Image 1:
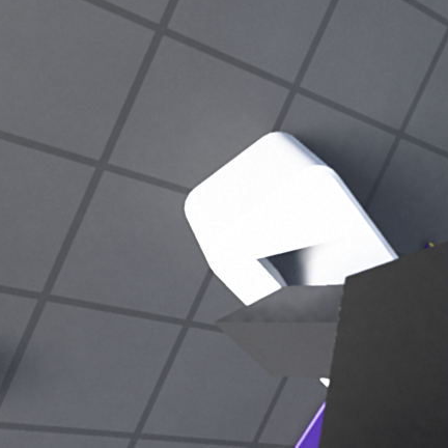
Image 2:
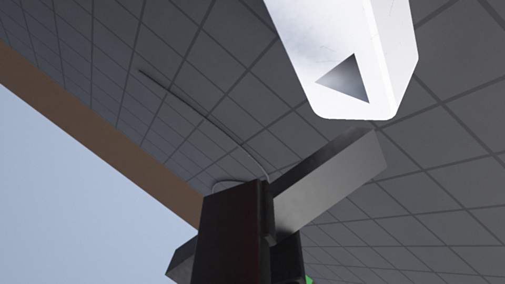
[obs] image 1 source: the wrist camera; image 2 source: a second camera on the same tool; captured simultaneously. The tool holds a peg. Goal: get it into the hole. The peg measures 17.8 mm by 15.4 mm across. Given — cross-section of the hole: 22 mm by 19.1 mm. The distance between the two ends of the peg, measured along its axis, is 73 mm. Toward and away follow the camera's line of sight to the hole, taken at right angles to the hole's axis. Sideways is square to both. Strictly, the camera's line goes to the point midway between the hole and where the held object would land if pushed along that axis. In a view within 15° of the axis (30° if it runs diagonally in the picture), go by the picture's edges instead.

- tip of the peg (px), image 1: x=257, y=327
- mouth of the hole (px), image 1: x=304, y=271
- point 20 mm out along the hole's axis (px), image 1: x=334, y=312
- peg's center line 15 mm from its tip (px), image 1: x=310, y=328
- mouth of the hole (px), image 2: x=345, y=80
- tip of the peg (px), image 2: x=370, y=140
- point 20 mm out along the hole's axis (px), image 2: x=323, y=119
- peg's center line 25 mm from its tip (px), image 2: x=305, y=186
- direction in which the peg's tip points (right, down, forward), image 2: [0.82, -0.57, 0.00]
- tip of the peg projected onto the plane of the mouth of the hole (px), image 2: x=388, y=100
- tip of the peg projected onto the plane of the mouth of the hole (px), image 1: x=234, y=283
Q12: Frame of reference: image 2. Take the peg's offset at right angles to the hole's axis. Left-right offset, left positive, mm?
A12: -16.1 mm
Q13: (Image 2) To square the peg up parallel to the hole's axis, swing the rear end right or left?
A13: right
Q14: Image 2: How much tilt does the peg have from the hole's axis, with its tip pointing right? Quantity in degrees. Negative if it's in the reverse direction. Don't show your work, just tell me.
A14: 27
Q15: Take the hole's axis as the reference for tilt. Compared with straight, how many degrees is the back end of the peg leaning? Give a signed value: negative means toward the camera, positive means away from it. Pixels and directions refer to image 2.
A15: +22°
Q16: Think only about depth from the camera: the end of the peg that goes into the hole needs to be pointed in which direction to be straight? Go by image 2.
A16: Away from the camera
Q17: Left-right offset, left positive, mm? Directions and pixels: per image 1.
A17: 14.4 mm
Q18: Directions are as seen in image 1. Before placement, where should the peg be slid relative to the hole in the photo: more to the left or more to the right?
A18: It should be slid more to the right.
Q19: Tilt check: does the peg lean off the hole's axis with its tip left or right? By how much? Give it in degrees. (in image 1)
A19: 34° left
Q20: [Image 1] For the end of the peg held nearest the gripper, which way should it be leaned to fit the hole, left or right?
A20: left
